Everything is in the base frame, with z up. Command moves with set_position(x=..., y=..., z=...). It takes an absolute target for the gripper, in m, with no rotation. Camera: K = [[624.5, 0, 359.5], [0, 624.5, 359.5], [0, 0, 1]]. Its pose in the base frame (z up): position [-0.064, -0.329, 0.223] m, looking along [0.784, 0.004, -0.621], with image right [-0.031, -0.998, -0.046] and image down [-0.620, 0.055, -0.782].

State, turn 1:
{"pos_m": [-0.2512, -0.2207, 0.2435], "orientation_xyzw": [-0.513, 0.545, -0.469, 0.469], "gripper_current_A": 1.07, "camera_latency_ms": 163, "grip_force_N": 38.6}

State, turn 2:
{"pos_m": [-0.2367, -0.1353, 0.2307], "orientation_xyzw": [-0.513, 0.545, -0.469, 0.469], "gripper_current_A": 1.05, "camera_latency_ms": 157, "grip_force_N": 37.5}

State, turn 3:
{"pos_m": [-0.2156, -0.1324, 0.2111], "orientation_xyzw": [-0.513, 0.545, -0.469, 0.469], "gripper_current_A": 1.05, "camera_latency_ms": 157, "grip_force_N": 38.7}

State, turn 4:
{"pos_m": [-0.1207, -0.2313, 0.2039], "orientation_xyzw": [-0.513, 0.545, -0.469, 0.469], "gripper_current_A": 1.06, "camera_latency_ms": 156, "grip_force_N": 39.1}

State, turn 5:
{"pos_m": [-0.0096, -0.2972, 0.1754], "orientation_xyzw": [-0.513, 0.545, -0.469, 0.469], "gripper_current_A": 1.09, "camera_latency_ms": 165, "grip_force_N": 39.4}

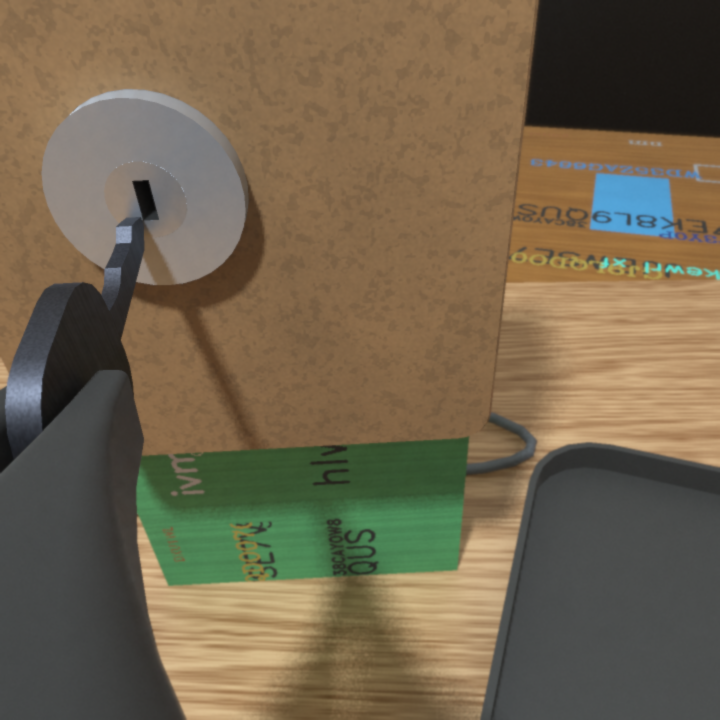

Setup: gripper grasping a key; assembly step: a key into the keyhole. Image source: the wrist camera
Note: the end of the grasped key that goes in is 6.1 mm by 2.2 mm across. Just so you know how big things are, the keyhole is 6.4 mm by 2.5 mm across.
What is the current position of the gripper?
[-0.0096, -0.2972, 0.1754]
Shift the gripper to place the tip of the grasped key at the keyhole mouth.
set_position(x=-0.0093, y=-0.2996, z=0.1787)
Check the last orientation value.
[-0.513, 0.545, -0.469, 0.469]
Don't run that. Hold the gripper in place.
set_position(x=-0.0096, y=-0.2972, z=0.1754)
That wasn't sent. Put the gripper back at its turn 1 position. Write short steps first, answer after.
Now at [-0.0096, -0.2972, 0.1754]
Move by [-0.2416, 0.0765, 0.0681]
x: -0.0096 - 0.2416 = -0.2512
y: -0.2972 + 0.0765 = -0.2207
z: 0.1754 + 0.0681 = 0.2435
=> set_position(x=-0.2512, y=-0.2207, z=0.2435)
